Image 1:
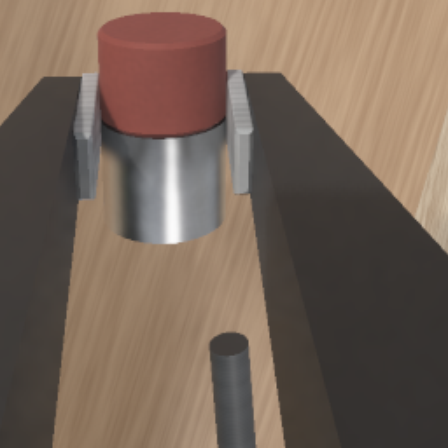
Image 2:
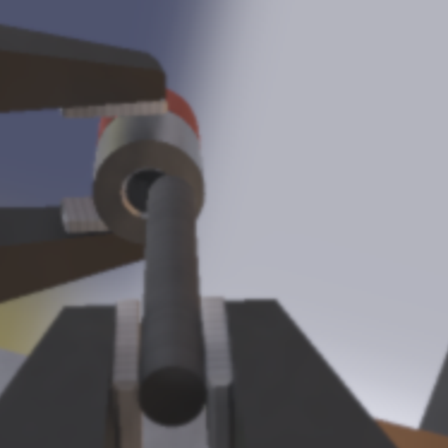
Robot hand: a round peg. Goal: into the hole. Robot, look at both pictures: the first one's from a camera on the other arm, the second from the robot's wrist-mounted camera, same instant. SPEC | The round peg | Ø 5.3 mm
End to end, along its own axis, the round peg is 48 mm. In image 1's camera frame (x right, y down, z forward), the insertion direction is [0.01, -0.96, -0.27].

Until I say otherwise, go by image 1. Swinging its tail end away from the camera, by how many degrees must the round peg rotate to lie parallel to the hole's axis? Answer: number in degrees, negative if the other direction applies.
0.7
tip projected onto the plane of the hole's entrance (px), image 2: x=168, y=135
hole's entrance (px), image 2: x=149, y=193

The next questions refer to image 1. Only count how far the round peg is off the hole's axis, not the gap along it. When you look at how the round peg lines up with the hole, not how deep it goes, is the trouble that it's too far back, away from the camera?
Yes

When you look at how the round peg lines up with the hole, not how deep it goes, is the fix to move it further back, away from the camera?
No
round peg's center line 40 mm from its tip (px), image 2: x=172, y=352
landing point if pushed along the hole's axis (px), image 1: x=229, y=201

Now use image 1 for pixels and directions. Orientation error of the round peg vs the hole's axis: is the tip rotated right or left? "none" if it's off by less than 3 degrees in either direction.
left

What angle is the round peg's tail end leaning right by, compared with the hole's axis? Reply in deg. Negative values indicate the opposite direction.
4.1
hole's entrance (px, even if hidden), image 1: x=165, y=213
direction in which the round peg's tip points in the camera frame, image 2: [-0.08, -0.35, 0.93]
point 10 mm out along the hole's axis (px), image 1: x=166, y=284
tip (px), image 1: x=228, y=343
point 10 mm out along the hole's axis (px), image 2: x=149, y=223
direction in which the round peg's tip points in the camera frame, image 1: [-0.06, -0.96, -0.26]
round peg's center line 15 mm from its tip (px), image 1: x=236, y=437
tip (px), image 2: x=171, y=197

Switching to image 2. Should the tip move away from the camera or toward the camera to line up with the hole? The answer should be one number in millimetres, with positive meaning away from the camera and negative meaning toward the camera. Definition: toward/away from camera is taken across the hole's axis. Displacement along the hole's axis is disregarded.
8.1

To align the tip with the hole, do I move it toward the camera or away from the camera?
away
